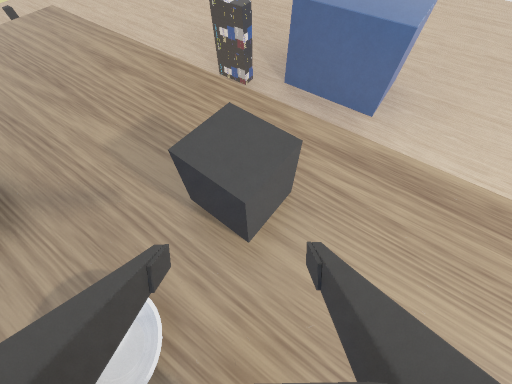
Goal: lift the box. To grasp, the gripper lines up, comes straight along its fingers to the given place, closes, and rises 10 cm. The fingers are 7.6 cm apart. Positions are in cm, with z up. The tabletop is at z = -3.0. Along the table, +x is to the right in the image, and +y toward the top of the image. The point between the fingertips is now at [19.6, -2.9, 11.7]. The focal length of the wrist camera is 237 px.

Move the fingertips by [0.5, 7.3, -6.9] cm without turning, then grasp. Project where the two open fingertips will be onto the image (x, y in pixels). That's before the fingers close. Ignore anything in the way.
[211, 202] and [290, 201]

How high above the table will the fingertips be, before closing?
7.8 cm

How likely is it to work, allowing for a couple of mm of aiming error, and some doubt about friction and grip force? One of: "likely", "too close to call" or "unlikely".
unlikely
